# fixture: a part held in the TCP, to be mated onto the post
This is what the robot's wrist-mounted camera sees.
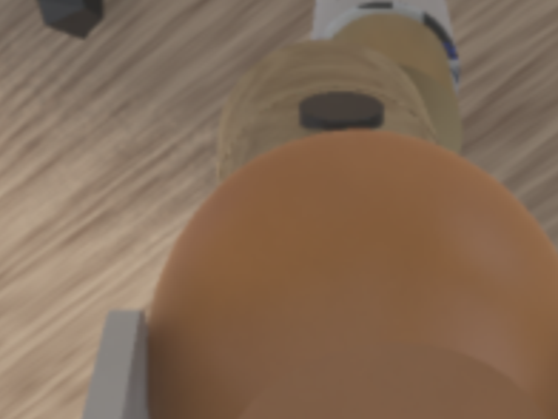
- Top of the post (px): (386, 135)
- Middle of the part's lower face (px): (323, 140)
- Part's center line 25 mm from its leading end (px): (336, 215)
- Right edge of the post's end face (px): (462, 136)
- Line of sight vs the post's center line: 21°
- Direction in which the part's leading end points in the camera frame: [-0.03, -0.43, 0.90]
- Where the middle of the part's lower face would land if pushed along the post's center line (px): (323, 136)
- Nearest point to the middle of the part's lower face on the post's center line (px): (387, 139)
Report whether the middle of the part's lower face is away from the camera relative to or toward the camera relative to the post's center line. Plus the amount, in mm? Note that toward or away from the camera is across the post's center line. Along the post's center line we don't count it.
Away, 0.1 mm
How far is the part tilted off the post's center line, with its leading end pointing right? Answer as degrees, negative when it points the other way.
-5
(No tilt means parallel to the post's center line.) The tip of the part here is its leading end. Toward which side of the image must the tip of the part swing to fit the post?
Right
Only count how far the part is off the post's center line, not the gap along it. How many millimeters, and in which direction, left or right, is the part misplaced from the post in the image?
9.0 mm, left
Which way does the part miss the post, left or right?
left
